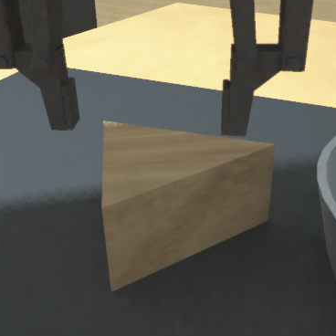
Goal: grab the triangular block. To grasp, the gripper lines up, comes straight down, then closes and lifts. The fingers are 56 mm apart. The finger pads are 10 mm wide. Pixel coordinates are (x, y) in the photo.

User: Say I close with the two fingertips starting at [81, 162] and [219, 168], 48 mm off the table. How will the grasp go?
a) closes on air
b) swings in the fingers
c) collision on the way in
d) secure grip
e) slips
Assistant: a
